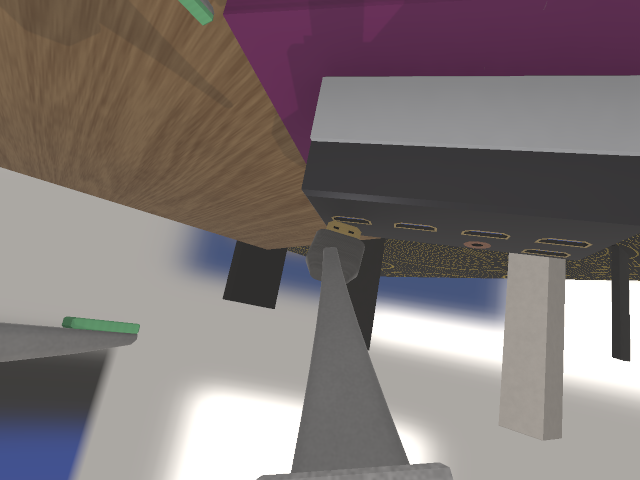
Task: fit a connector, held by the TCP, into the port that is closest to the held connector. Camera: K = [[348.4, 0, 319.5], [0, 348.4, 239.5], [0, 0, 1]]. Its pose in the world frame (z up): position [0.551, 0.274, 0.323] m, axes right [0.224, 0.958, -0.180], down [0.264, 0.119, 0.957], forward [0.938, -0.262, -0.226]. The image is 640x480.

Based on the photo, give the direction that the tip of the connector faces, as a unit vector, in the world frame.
[0.57, -0.01, -0.82]
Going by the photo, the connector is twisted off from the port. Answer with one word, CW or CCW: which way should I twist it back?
CCW
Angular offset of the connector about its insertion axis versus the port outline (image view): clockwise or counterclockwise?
clockwise
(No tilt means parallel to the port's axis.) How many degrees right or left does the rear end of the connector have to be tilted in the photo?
6° right.
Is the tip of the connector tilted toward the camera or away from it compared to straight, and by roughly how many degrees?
Away from the camera, 34°
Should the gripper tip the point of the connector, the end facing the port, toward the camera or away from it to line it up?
Toward the camera
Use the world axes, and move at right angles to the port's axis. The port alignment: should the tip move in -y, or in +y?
+y
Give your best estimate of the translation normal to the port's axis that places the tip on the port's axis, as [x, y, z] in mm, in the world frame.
[-0.4, 2.1, 0.0]
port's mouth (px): [351, 220]
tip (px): [344, 227]
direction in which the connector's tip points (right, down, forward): [0.26, -0.64, 0.72]
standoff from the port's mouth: 3.4 mm
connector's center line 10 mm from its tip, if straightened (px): [340, 251]
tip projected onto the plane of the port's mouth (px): [346, 219]
